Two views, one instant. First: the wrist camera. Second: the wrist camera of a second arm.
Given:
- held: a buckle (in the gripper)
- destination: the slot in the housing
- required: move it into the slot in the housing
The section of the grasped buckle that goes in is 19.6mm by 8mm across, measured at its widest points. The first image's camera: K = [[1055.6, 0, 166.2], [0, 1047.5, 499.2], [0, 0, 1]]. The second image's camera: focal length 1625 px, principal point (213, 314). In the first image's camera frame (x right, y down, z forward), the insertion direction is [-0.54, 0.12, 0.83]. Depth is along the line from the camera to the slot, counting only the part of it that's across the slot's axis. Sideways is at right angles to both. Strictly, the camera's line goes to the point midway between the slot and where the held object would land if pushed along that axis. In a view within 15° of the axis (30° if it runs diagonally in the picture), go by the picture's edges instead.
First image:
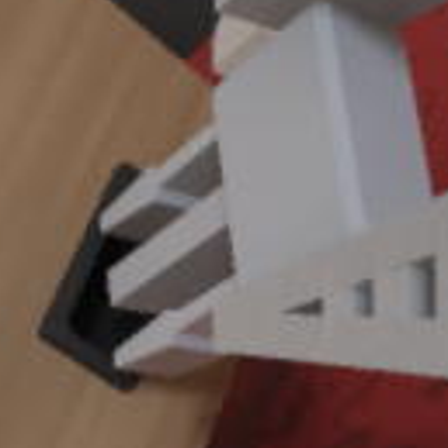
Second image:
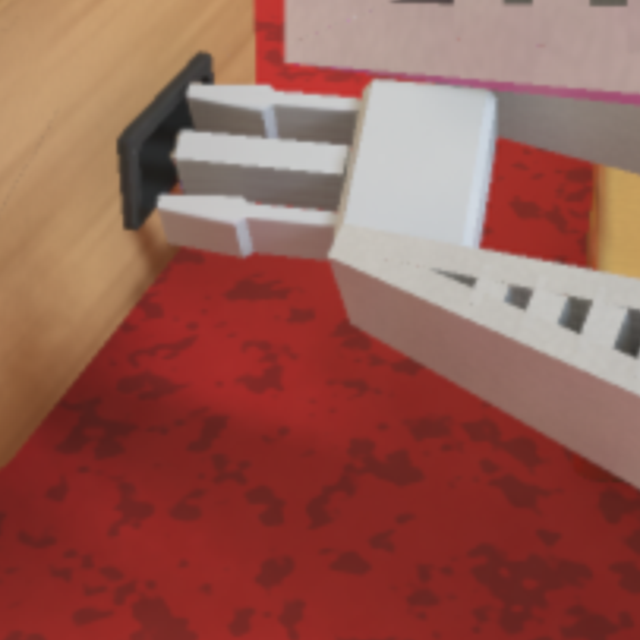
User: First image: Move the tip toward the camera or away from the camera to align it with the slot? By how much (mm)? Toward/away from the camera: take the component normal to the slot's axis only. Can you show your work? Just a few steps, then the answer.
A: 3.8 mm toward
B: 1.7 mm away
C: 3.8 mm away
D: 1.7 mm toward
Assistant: The first image: tip at (138, 296), slot at (130, 273)
The second image: tip at (179, 163), slot at (176, 140)
Let g be the gap along the axis, d the offset away from the first image's camera, and s the offset downward in the first image
s ≈ 2.6 mm
In the first image it looks -0.5 mm out along the axis: 0.59 g + 0.81 d - 0.02 s = -0.5
In the second image it looks 0.8 mm out along the axis: 0.93 g + 0.38 d = 0.8
Solving: g = 1.5 mm, d = -1.7 mm
=> B

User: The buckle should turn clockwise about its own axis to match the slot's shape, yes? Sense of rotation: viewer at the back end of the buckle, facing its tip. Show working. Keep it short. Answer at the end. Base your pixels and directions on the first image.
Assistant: Across its tip, its midline runs from (130, 223) to (146, 373)
Matched to the slot, that would run from (159, 237) to (115, 360)
So it's rolled about 26° counterclockwise
=> Yes

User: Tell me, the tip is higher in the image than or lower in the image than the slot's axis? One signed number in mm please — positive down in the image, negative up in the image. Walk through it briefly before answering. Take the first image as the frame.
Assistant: Tip at (138, 296), slot at (130, 273)
Gap along the axis ≈ 1.6 mm
Pushed straight in, it lands at (130, 300)
Its miss has a component of 24.2 px down in the image
Scale that way ≈ 9.26 px/mm
Offset = 24.2 / 9.26 = 2.6 mm
=> +2.6

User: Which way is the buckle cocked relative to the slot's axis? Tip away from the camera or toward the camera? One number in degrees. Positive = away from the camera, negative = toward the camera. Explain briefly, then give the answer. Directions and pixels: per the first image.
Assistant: If it were straight, the buckle would be seen about 36° from end-on
It's seen about 43° from end-on
Its back end leans 43 - 36 = 7° away from the camera, so its tip points toward the camera
=> -7

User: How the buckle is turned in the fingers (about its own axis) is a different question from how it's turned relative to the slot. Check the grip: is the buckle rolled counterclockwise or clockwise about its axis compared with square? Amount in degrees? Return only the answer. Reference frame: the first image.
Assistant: 1° clockwise

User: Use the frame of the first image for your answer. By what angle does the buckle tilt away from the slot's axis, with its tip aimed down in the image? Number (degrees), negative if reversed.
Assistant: +4

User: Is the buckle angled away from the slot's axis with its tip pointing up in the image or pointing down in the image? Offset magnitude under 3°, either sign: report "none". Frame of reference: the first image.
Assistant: Down
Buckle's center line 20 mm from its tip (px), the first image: (259, 212)
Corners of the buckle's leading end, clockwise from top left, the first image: (99, 215), (159, 230), (176, 377), (115, 368)
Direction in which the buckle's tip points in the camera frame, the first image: [-0.58, 0.25, 0.77]
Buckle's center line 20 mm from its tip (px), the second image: (346, 179)
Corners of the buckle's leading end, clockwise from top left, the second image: (190, 82), (200, 122), (168, 244), (156, 207)
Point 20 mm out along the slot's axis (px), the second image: (335, 168)
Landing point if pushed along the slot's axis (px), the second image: (167, 161)

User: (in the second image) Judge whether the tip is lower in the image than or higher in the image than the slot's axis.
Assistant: Lower

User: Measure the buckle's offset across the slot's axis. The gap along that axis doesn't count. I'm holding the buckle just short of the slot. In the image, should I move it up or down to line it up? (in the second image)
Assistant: up

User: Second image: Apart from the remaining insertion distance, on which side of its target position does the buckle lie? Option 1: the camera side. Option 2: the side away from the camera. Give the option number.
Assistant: 1
